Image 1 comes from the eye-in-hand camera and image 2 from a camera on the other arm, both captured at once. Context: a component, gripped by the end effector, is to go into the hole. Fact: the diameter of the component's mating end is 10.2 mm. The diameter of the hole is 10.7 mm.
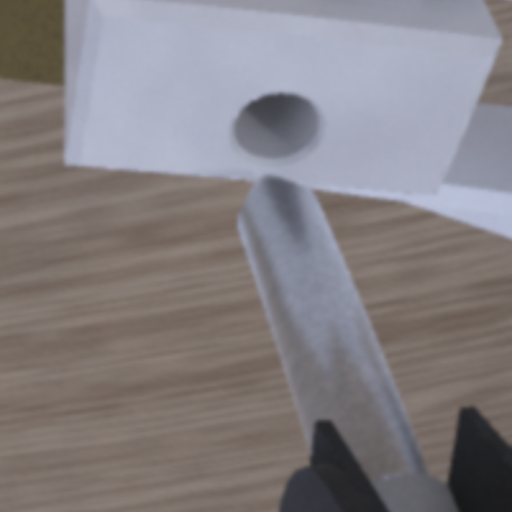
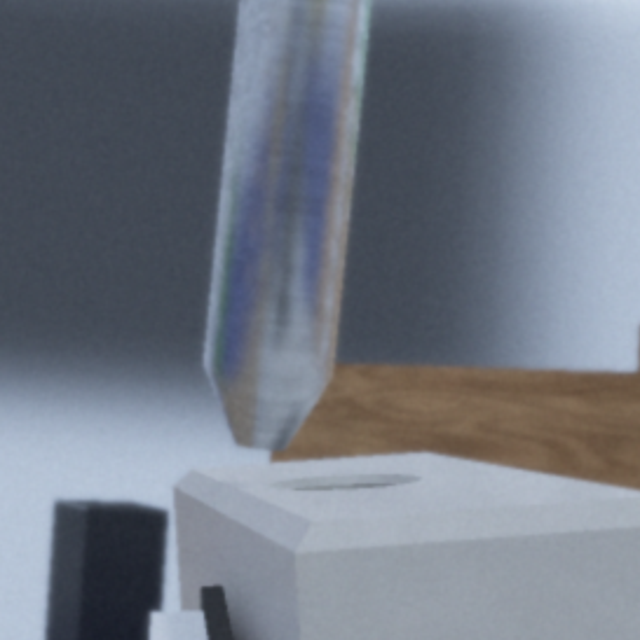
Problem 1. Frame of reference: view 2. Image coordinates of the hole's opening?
[344, 481]

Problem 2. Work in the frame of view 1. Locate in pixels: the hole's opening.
[277, 130]

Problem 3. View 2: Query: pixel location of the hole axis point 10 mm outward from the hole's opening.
[335, 356]

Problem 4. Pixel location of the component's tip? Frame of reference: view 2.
[259, 447]

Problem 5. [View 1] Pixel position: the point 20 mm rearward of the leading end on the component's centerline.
[307, 292]

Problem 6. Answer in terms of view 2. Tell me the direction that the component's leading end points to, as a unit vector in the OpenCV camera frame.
[-0.10, 0.99, 0.03]

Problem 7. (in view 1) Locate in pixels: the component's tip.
[267, 187]

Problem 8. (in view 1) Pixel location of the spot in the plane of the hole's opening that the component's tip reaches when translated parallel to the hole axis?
[264, 169]

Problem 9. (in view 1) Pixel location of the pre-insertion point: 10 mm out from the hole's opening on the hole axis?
[289, 187]

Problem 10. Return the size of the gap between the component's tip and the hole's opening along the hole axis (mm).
3

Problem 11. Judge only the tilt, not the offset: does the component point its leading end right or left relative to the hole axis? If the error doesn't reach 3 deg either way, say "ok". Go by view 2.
Left

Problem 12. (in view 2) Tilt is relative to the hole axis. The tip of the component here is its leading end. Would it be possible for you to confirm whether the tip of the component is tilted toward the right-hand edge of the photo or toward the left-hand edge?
It is tilted toward the left-hand edge.

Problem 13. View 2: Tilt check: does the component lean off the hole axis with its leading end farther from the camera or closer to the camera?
Farther

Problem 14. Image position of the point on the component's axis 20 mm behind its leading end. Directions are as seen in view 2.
[285, 196]

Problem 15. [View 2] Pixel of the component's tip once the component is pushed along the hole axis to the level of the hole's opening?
[262, 487]

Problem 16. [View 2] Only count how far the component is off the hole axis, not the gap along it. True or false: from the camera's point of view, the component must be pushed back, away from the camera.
True

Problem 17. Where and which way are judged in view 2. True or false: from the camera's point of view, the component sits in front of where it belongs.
True

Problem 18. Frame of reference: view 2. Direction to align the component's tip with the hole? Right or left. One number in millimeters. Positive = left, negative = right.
-6

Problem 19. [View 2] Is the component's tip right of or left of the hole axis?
Left

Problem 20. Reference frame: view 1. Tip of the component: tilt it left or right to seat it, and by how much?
Right by 7°
